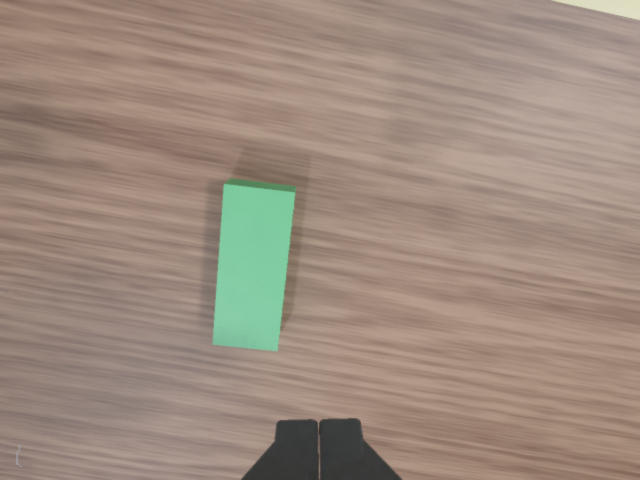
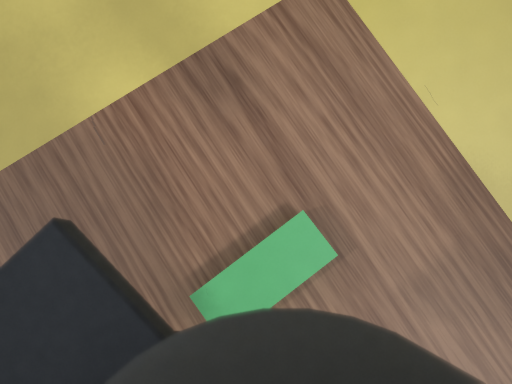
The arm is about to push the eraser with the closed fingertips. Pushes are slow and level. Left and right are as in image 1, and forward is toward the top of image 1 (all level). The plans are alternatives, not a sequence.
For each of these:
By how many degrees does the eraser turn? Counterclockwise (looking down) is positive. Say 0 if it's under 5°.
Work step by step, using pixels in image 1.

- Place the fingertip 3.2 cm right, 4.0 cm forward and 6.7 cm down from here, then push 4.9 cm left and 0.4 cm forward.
Center of mass: (254, 265)
Path: (410, 205) to (265, 193)
Looking along the push, its line passes 2.5 cm right of the center of mass.
Pushing on the right turns it counterclockwise.
Answer: 32

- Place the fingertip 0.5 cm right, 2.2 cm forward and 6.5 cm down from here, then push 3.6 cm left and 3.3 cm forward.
Center of mass: (254, 265)
Path: (330, 259) to (220, 162)
Looking along the push, its line passes 2.0 cm right of the center of mass.
Pushing on the right turns it counterclockwise.
Answer: 42

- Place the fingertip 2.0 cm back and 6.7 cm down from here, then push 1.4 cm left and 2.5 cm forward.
Center of mass: (254, 265)
Path: (317, 365) to (277, 302)
The line of the push goes through the center of mass.
The fingertip meets that side 54° from head-on, so it slides along it, and the force ends up left of the center of mass.
That turns it clockwise.
Answer: -12
